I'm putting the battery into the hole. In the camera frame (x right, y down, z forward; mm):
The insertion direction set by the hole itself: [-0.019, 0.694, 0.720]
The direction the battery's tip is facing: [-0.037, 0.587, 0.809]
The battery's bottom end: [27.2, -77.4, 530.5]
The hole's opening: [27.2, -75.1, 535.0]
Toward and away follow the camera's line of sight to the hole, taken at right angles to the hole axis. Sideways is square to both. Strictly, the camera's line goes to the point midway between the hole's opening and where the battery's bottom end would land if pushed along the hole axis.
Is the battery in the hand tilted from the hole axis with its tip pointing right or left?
Left
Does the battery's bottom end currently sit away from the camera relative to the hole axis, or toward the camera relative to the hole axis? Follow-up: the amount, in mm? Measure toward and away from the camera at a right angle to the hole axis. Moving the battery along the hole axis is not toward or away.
Toward, 1.5 mm
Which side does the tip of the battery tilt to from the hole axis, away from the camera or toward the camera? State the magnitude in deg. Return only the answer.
Away, 8 deg
